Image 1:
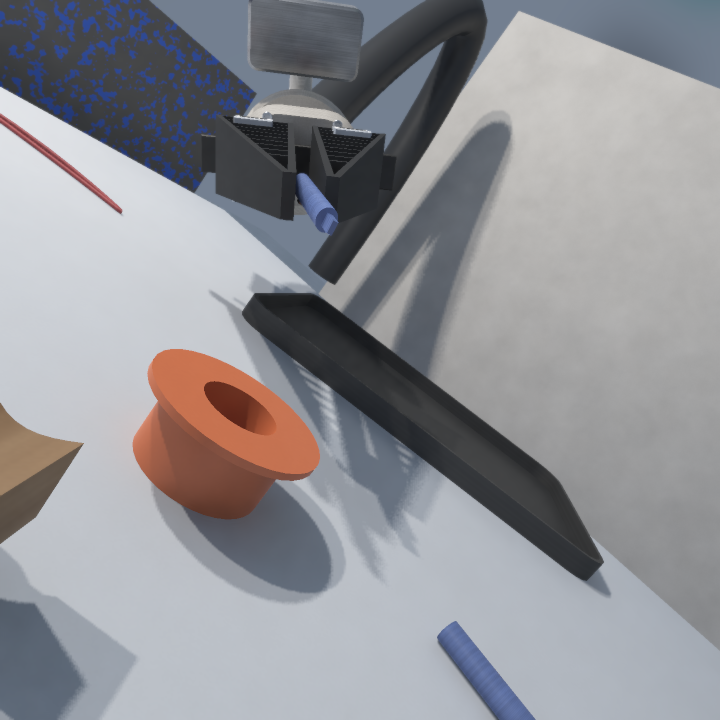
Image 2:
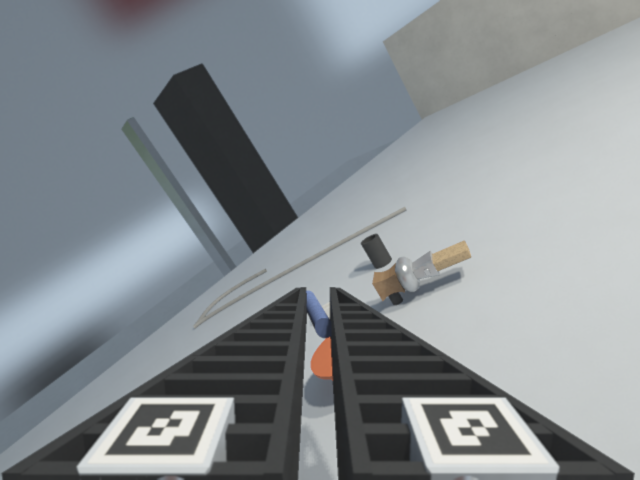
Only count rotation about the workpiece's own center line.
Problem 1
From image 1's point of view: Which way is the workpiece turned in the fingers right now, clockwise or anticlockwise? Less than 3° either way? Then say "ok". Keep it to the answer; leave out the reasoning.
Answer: Clockwise
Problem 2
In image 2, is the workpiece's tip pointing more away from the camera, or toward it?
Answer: Away
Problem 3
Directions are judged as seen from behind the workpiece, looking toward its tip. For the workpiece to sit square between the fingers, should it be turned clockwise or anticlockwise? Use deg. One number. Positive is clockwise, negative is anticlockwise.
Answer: 22.5
